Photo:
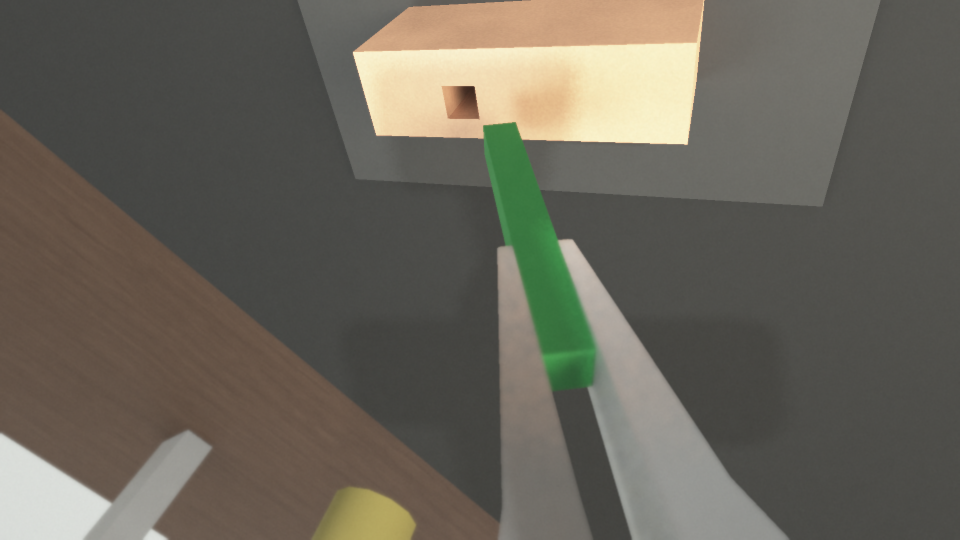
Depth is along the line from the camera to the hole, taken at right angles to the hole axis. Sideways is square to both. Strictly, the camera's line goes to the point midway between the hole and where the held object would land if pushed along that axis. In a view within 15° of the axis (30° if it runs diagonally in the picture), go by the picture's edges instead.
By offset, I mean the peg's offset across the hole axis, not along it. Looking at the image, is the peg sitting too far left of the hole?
No
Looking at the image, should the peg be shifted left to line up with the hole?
Yes
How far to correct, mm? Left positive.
13.5 mm
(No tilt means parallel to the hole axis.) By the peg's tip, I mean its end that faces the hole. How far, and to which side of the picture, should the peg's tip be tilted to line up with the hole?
19° to the right
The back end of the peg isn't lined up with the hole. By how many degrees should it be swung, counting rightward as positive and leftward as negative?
-19°
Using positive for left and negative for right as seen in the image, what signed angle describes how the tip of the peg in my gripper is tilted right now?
19°
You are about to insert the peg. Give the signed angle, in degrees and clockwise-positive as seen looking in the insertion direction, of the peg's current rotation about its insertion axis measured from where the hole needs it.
+5°
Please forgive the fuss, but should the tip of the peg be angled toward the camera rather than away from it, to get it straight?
Yes
